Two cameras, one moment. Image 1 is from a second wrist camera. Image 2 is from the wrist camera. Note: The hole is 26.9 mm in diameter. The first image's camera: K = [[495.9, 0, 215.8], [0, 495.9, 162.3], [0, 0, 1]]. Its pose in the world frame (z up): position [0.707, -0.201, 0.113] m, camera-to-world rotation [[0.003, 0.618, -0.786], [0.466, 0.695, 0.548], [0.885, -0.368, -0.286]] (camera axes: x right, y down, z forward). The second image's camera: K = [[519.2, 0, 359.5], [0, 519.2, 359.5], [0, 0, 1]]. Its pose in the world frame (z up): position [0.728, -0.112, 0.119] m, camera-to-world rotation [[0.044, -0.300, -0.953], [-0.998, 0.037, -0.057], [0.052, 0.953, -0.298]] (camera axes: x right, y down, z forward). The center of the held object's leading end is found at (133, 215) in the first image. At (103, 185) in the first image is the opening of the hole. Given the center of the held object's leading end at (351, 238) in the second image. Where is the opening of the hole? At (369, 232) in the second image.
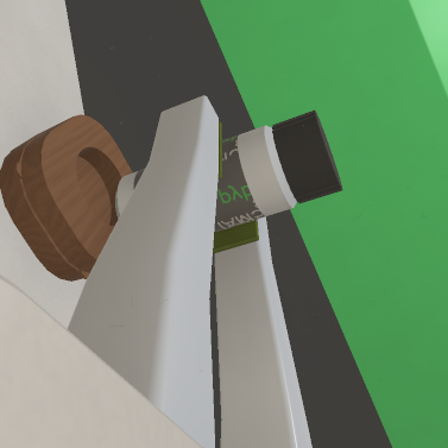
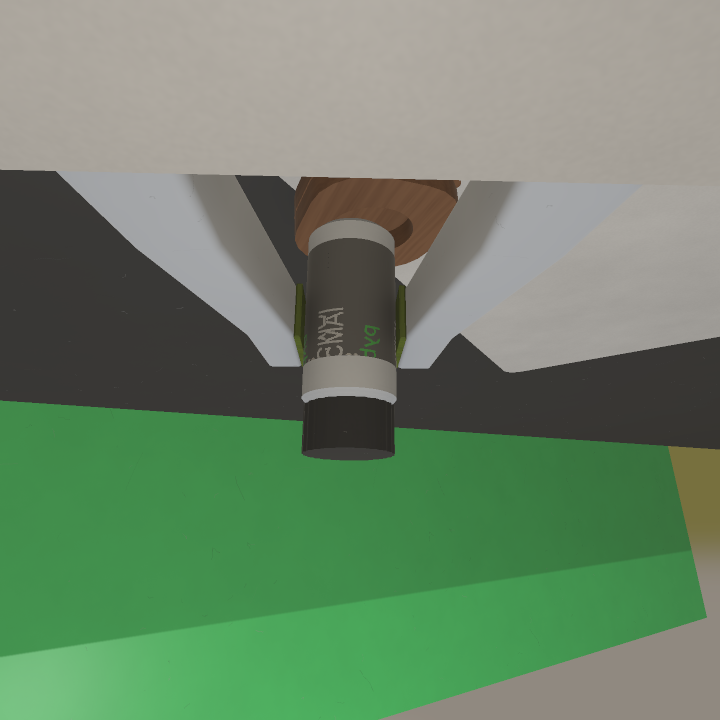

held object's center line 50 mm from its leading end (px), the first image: (290, 162)
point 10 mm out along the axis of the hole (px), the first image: (130, 174)
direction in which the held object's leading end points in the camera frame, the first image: [-0.91, 0.32, 0.26]
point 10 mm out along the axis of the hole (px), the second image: (371, 261)
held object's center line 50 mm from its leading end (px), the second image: (348, 411)
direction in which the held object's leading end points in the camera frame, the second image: [0.01, -0.95, 0.31]
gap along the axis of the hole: 8.8 mm
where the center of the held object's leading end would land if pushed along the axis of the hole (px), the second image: (350, 211)
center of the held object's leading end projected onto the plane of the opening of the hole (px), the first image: (109, 224)
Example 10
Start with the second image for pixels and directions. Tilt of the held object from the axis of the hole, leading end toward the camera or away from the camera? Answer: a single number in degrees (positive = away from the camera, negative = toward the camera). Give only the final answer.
1
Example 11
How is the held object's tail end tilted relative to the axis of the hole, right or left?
left
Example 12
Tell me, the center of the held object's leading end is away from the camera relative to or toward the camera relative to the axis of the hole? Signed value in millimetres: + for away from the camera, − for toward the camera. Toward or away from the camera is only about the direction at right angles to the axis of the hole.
-12.2
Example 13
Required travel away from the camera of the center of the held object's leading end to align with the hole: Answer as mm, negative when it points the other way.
12.2
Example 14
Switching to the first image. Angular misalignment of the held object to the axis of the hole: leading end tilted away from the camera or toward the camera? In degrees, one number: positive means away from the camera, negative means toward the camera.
-1
